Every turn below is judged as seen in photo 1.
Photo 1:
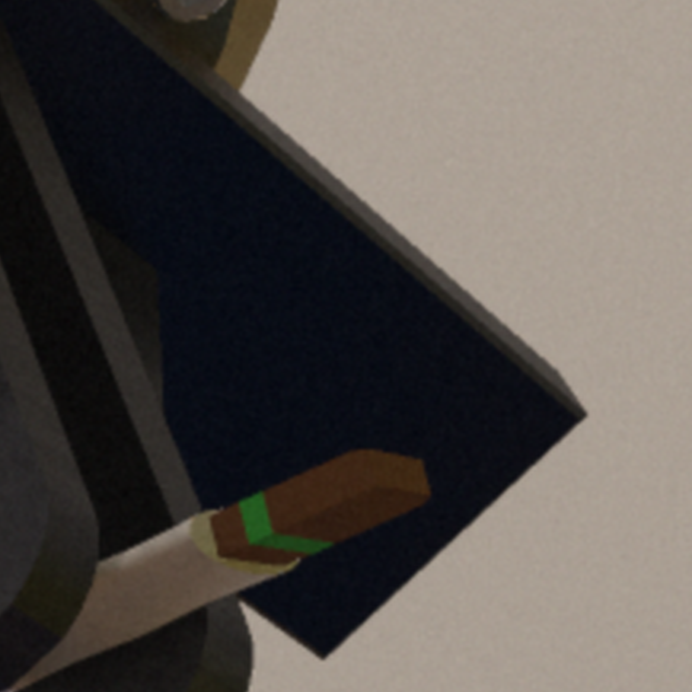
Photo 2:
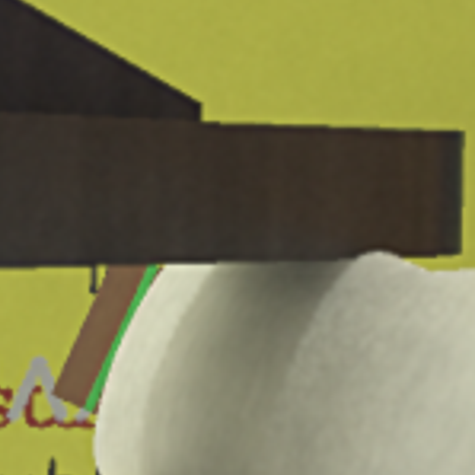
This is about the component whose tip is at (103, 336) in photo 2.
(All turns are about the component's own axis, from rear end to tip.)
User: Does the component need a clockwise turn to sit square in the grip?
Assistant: Yes
